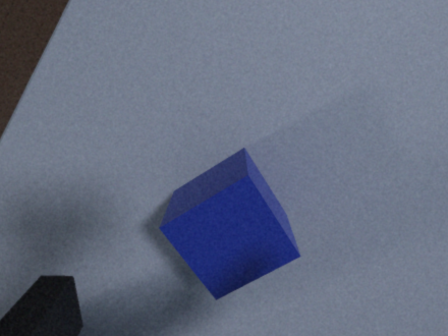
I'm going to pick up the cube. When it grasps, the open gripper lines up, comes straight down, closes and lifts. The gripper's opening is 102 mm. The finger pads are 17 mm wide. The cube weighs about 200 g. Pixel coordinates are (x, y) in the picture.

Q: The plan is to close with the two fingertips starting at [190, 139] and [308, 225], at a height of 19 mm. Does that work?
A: Yes
